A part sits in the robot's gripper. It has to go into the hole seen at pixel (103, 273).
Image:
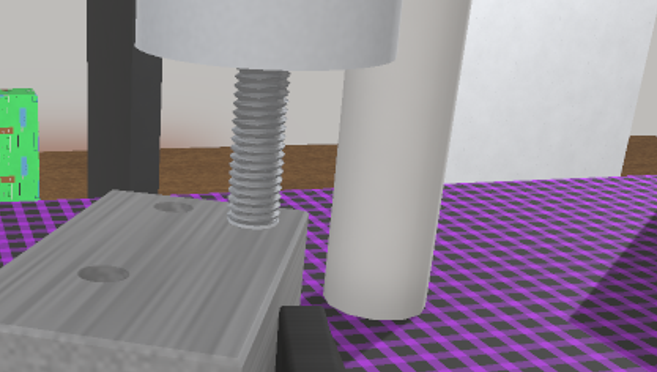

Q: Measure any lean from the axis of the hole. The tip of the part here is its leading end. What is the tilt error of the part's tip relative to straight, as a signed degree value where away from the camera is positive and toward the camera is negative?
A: +3°
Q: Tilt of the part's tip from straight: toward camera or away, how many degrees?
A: Away, 3°
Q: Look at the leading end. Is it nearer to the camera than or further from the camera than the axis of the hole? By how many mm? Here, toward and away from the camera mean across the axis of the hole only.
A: 8.1 mm nearer
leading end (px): (252, 221)
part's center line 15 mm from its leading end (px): (261, 87)
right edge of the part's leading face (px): (278, 222)
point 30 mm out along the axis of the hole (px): (109, 23)
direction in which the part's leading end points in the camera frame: [-0.03, 0.92, 0.38]
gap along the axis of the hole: 9.9 mm
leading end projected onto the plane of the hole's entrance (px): (246, 303)
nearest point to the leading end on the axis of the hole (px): (105, 196)
